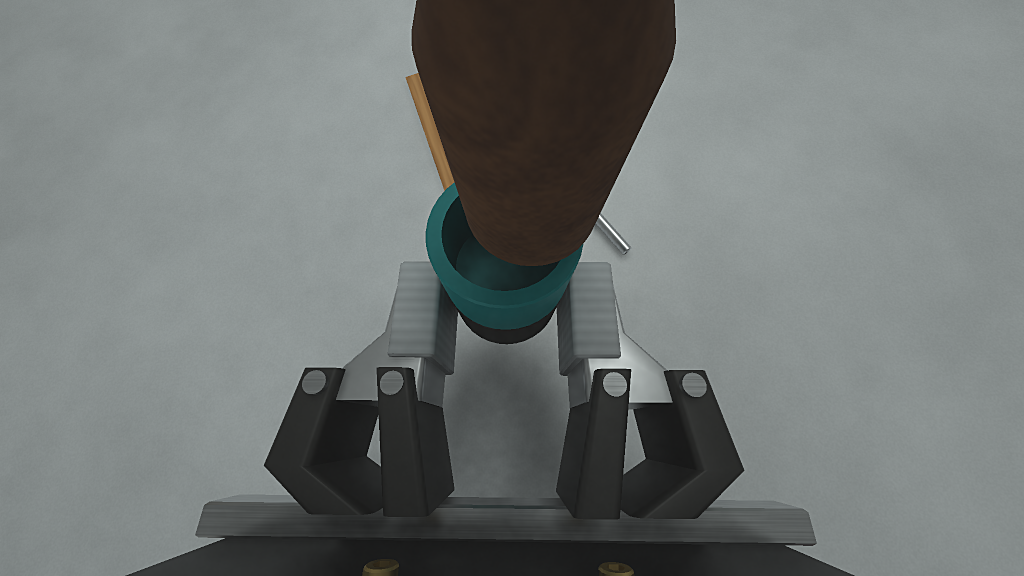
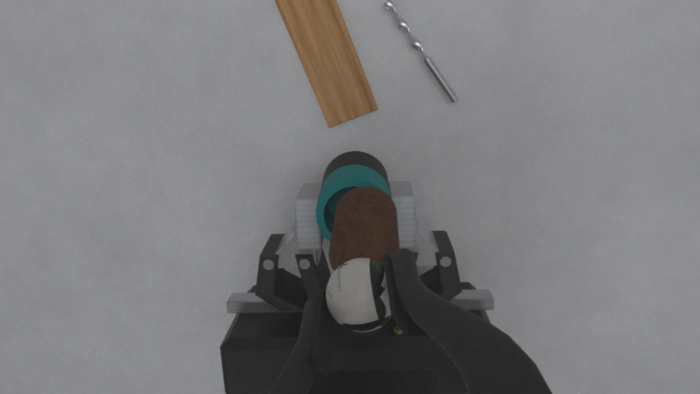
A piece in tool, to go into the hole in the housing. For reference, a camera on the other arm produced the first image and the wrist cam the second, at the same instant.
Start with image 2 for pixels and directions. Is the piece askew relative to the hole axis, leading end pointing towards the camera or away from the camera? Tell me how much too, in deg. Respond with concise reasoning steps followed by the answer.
If it were straight, the piece would be seen about 22° from end-on
It's seen about 25° from end-on
Its rear end leans 25 - 22 = 3° away from the camera, so its leading end points towards the camera
=> 3° towards

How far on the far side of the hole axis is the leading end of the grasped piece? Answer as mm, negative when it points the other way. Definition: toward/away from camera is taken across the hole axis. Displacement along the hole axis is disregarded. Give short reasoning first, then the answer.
Image 2: leading end at [366, 214], hole at [354, 215]
Image 1: leading end at [531, 205], hole at [504, 230]
Let g be the gap along the axis, d the offset away from image 2's camera, and s the offset to the right in image 2
s ≈ 4.4 mm
In image 2 it looks -0.6 mm out along the axis: 0.37 g + 0.93 d - 0.03 s = -0.6
In image 1 it looks 4.2 mm out along the axis: 0.46 g - 0.88 d - 0.08 s = 4.2
Solving: g = 5.1 mm, d = -2.5 mm
=> -2.5

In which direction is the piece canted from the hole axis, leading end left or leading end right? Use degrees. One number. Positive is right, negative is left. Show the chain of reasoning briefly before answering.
Leading end at [366, 214]
50 mm back along its center line: [362, 290]
If it were straight, that would be at [367, 281]
The difference has a component of 4.6 px left
At about 3.63 px/mm, that's 4.6 / 3.63 = 1.3 mm
Its rear end leans asin(1.3 / 50) = 1° that way, so its leading end points right
=> 1

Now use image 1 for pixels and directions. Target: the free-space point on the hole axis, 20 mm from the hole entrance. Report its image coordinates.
[502, 156]

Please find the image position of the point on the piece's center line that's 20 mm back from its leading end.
[536, 118]

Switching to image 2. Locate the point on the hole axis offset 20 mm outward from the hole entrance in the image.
[353, 237]

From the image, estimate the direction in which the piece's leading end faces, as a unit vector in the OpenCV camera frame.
[0.05, -0.39, 0.92]

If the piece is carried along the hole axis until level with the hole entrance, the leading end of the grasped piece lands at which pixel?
[366, 209]

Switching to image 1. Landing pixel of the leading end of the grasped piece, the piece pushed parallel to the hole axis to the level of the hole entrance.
[529, 219]

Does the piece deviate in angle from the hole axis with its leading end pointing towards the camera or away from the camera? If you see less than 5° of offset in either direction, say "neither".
neither
